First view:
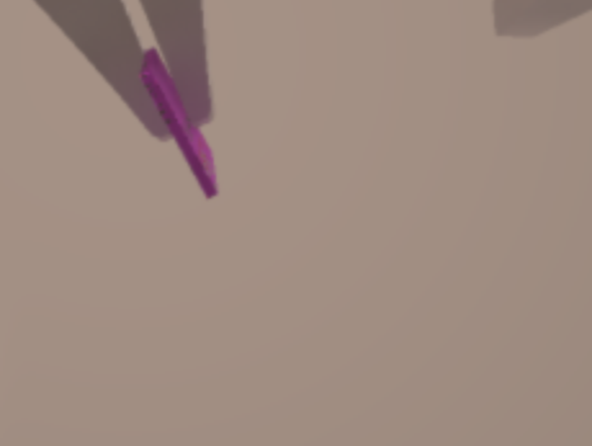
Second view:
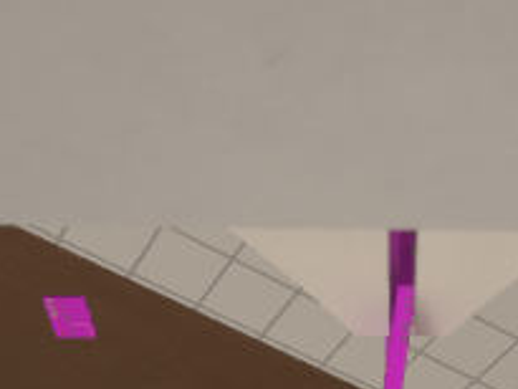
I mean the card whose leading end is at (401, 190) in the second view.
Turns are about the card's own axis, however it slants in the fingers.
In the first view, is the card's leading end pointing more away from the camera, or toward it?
Toward

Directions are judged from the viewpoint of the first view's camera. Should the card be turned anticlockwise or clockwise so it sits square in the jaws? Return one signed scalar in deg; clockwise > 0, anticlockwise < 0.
4

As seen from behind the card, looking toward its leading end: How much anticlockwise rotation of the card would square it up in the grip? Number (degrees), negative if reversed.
4

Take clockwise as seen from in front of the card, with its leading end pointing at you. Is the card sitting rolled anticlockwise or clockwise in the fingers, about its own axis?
Anticlockwise
